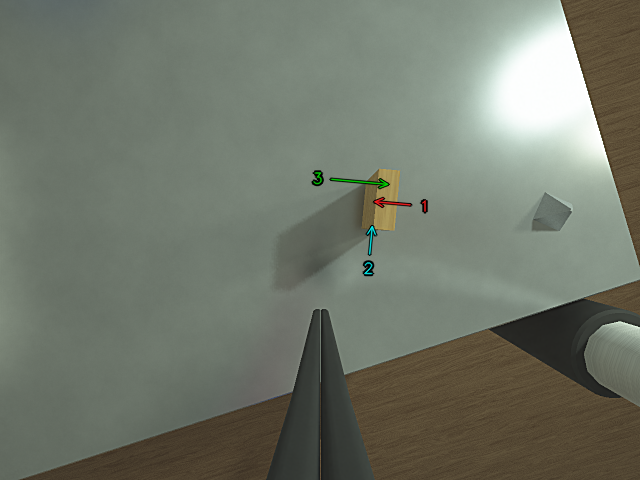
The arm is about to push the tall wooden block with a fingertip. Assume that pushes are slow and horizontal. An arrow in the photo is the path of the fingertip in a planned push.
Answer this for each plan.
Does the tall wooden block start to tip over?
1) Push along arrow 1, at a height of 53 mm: Yes
